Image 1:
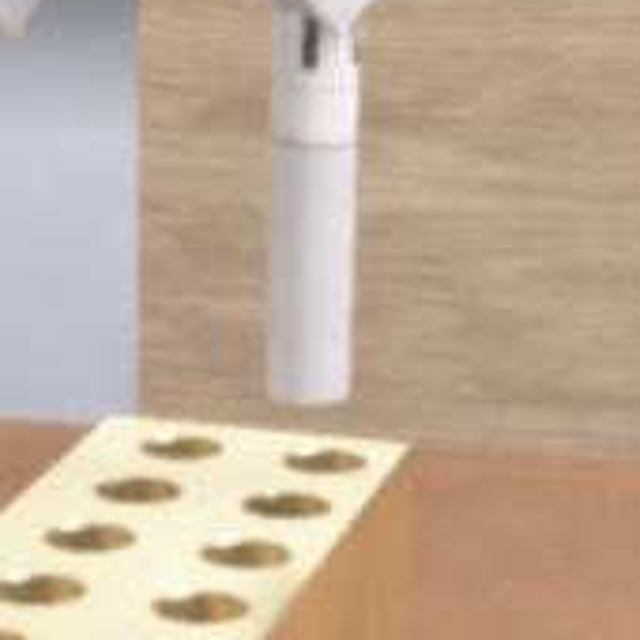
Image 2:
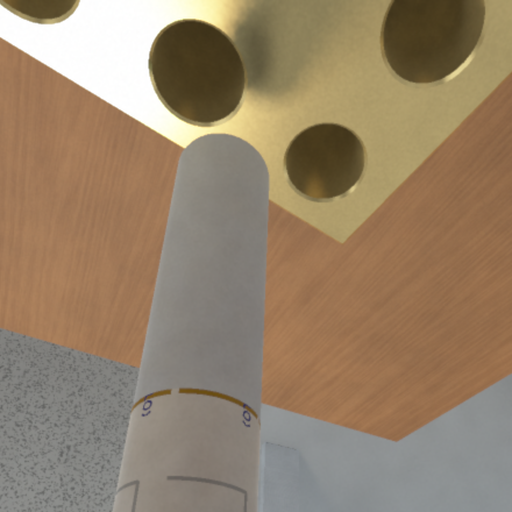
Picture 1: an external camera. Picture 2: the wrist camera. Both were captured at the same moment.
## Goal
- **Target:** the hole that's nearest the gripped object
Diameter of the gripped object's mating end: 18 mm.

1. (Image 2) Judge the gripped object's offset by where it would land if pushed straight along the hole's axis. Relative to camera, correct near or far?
Near

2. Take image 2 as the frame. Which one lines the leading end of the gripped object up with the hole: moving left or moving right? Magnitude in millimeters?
left, 7.8 mm
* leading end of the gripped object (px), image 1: [307, 395]
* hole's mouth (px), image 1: [286, 505]
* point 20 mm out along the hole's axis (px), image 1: [288, 417]
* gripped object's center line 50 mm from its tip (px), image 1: [312, 169]
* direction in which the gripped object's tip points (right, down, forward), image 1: [-0.02, 0.94, 0.33]
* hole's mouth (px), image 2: [198, 77]
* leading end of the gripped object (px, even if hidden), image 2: [224, 175]
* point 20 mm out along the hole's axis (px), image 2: [188, 133]
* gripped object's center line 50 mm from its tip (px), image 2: [201, 385]
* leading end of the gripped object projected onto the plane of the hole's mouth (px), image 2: [231, 111]
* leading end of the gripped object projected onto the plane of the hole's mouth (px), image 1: [305, 494]
